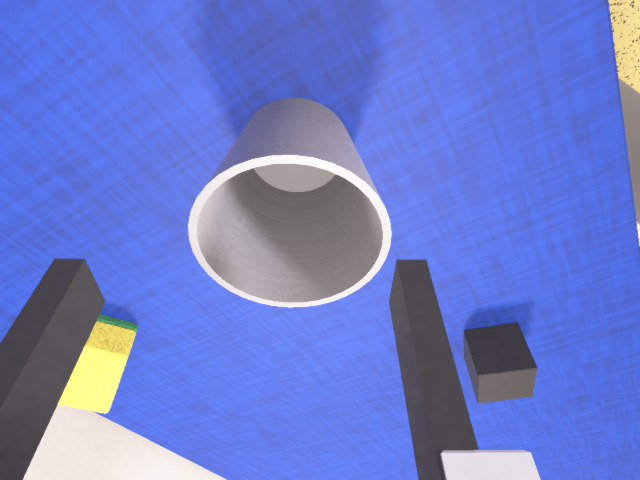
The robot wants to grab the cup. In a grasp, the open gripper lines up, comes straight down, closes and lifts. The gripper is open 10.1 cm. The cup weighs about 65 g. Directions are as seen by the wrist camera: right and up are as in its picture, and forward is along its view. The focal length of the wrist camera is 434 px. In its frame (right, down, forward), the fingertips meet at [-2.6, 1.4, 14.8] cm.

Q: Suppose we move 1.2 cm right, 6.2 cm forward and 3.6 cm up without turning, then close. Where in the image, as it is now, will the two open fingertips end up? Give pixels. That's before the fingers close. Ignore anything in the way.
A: [187, 194] and [396, 195]

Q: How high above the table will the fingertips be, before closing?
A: 4.4 cm

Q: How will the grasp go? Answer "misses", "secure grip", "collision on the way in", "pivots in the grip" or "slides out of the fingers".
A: secure grip

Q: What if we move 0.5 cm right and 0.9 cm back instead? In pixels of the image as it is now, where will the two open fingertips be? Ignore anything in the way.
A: [98, 283] and [414, 283]

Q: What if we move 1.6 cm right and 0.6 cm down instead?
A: [143, 298] and [439, 298]

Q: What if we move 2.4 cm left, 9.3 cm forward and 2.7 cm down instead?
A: [140, 313] and [322, 313]

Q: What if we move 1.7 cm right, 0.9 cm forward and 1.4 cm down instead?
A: [155, 315] and [433, 315]

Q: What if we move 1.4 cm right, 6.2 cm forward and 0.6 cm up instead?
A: [192, 257] and [401, 257]

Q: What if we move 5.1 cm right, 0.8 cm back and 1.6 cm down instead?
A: [242, 333] and [553, 333]
